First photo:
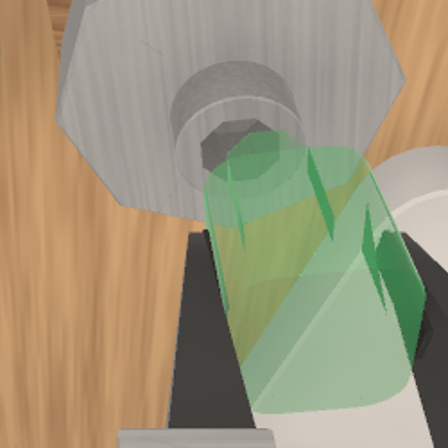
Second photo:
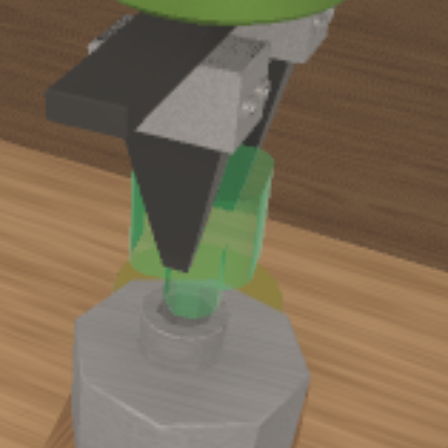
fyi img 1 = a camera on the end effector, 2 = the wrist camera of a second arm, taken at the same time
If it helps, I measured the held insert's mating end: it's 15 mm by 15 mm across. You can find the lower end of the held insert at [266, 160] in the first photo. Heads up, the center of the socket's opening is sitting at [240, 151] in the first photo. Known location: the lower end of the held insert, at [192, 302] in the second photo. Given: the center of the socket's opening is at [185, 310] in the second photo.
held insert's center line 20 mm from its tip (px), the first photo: [289, 236]
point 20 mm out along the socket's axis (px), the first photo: [255, 219]
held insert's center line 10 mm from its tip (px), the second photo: [194, 273]
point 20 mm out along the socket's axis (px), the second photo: [193, 252]
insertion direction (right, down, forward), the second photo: [-0.04, 0.72, 0.69]
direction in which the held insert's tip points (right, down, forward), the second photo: [0.01, 0.72, 0.70]
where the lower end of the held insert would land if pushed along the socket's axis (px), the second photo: [189, 320]
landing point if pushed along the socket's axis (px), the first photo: [261, 139]

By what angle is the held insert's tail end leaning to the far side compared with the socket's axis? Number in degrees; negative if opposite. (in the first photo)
3

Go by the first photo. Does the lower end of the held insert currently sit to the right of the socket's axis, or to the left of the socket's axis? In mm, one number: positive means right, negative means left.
4.4

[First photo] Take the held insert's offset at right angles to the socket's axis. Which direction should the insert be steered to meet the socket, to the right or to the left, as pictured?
It should be steered to the left.

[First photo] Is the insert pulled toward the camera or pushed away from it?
pulled

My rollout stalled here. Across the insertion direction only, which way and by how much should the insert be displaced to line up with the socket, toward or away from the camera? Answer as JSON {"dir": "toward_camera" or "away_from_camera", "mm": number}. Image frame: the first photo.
{"dir": "away_from_camera", "mm": 1.6}
